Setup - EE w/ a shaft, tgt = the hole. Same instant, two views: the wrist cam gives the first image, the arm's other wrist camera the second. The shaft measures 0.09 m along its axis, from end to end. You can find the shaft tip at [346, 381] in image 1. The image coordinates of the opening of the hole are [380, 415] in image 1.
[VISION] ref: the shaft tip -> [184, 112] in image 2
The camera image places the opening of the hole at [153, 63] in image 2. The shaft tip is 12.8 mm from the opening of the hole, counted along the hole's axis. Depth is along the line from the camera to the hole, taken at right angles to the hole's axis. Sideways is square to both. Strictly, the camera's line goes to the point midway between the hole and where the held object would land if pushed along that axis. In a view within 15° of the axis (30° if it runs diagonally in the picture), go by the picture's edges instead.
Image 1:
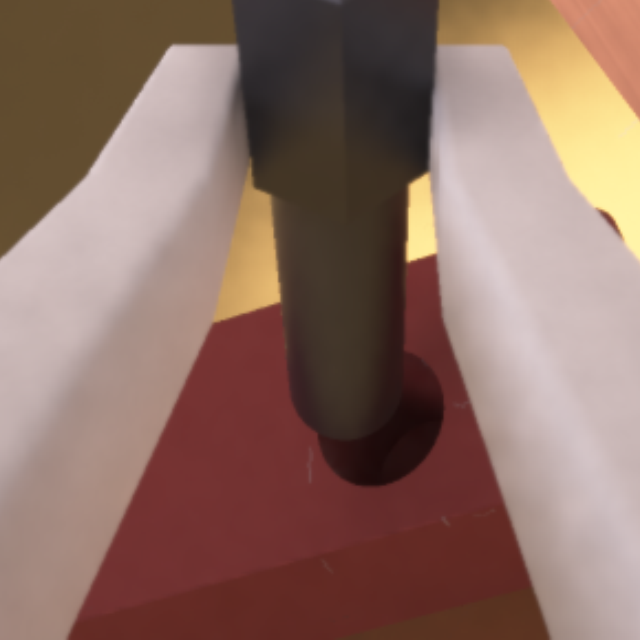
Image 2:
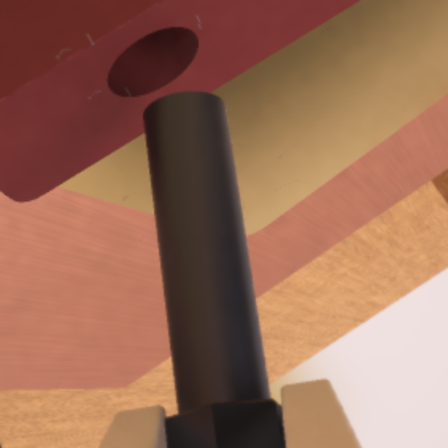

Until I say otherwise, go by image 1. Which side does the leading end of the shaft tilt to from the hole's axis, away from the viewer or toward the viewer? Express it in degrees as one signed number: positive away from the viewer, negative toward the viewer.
14

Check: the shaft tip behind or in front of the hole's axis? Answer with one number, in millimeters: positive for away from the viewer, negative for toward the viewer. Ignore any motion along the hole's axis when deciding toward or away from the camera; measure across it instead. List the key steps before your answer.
Image 1: leading end at [346, 381], hole at [380, 415]
Image 2: leading end at [184, 112], hole at [153, 63]
Let g be the gap along the axis, d the offset away from image 1's camera, and s the offset to the right in image 1
s ≈ -0.6 mm
In image 1 it looks 6.2 mm out along the axis: 0.53 g + 0.85 d = 6.2
In image 2 it looks 10.6 mm out along the axis: 0.86 g + 0.43 d + 0.26 s = 10.6
Solving: g = 12.9 mm, d = -0.7 mm
Final answer: -0.7

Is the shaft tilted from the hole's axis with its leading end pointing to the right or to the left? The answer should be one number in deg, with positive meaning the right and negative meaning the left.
-16
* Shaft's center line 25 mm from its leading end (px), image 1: [343, 288]
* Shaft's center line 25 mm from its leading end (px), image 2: [201, 237]
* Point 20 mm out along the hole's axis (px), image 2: [203, 144]
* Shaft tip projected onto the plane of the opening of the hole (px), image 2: [152, 60]
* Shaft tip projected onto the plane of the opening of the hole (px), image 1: [379, 422]

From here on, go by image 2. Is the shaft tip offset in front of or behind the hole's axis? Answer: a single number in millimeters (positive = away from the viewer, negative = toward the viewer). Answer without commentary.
-1.0

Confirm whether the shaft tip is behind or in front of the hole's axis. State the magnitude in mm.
1.0 mm in front
